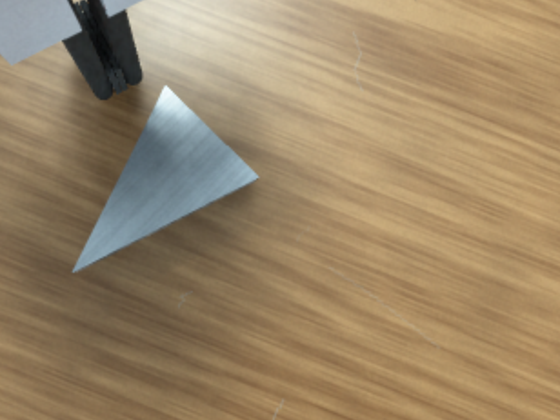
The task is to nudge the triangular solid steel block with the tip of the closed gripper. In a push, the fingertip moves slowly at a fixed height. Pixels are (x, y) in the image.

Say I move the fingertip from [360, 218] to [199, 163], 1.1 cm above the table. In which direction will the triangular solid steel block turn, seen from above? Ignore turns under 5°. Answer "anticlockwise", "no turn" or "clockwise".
anticlockwise
